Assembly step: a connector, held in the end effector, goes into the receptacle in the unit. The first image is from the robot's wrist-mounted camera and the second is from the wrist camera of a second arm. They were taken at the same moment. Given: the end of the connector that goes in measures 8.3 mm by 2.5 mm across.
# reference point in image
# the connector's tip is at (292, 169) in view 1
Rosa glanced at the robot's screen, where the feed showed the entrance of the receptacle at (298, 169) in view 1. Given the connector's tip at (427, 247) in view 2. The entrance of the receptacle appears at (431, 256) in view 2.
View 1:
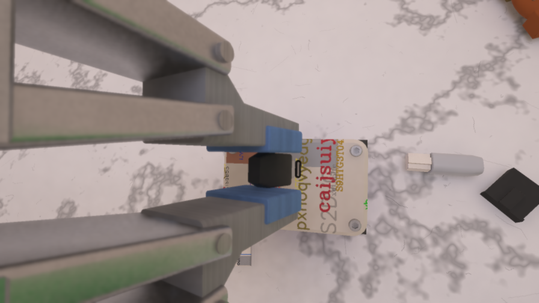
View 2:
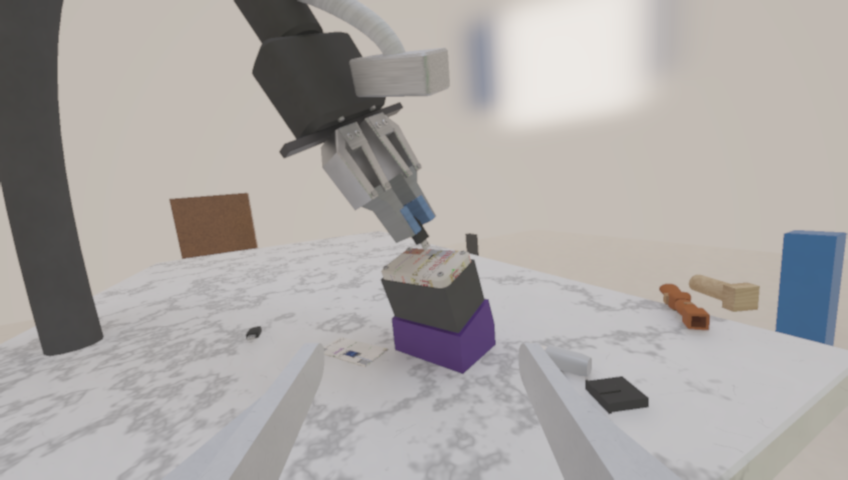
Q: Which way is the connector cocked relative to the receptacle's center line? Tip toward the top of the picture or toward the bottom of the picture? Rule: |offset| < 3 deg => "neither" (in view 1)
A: neither
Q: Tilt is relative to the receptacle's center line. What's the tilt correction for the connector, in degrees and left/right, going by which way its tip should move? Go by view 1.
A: 19° left
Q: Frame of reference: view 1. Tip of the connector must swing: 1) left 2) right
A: 1
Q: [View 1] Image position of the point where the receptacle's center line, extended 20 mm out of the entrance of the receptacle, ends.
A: (291, 169)
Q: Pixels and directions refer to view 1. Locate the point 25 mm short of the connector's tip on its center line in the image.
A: (260, 170)
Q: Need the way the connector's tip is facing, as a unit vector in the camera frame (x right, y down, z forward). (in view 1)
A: [0.55, 0.04, 0.84]
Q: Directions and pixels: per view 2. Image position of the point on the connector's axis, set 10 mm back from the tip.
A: (421, 238)
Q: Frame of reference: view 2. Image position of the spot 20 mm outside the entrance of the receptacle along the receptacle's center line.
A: (424, 236)
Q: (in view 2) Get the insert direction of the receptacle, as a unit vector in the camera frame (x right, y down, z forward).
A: [0.28, 0.88, 0.37]
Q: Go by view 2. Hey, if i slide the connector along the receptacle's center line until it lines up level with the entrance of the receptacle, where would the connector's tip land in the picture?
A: (430, 256)
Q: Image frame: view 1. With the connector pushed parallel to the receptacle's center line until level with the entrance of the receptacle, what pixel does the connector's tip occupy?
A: (295, 168)
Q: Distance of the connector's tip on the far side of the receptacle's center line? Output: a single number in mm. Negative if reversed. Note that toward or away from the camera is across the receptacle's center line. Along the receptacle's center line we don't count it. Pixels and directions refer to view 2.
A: 1
